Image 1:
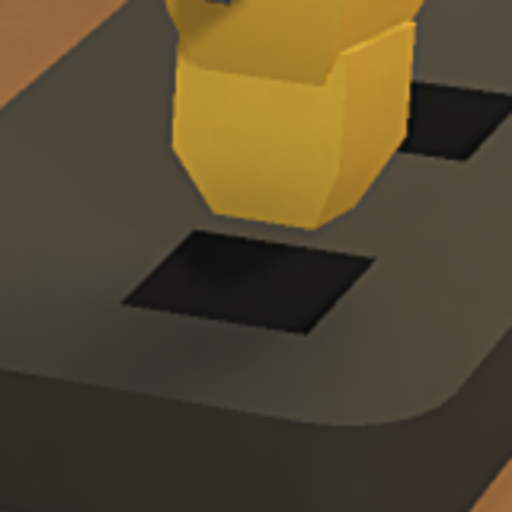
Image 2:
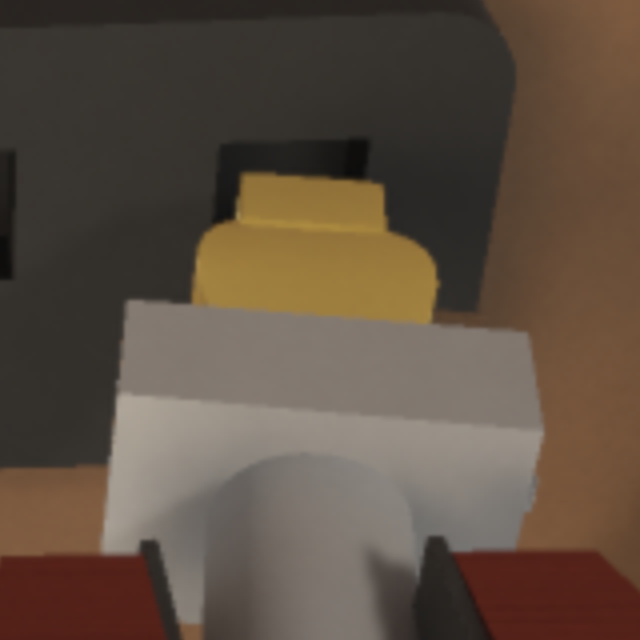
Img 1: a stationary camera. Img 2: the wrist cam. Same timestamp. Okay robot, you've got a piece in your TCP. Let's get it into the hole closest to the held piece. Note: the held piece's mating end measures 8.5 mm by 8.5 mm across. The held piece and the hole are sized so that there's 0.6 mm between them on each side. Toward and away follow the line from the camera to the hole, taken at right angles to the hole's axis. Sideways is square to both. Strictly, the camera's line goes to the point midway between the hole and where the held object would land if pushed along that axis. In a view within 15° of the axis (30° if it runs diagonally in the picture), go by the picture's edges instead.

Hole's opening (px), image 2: (287, 207)
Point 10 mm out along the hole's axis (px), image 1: (252, 87)
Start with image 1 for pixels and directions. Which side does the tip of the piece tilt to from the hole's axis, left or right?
Left
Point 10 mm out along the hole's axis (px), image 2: (314, 284)
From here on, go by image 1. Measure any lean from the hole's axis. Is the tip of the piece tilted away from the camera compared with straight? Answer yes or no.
no
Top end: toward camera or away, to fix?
toward
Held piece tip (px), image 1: (284, 209)
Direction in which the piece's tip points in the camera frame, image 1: [-0.03, 0.92, 0.40]
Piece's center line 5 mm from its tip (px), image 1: (292, 107)
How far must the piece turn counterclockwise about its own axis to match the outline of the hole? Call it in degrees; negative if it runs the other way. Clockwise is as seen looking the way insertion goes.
2
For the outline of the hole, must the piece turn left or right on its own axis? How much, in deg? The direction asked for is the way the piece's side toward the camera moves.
2° right
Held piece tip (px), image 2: (302, 212)
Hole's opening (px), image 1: (249, 281)
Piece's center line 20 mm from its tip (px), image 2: (305, 384)
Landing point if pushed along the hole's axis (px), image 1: (282, 287)
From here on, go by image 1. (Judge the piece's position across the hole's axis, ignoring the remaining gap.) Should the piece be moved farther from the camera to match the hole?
Yes
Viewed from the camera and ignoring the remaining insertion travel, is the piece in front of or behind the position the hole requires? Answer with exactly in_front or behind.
in_front
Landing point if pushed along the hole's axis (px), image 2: (291, 182)
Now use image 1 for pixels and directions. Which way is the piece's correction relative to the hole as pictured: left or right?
Left
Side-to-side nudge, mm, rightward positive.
-1.6 mm
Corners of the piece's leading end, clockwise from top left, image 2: (266, 174), (349, 180), (337, 250), (256, 244)
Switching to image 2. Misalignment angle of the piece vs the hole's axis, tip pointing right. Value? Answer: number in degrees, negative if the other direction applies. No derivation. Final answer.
9
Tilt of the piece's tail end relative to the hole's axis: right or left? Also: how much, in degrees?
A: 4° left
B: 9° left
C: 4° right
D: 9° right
B
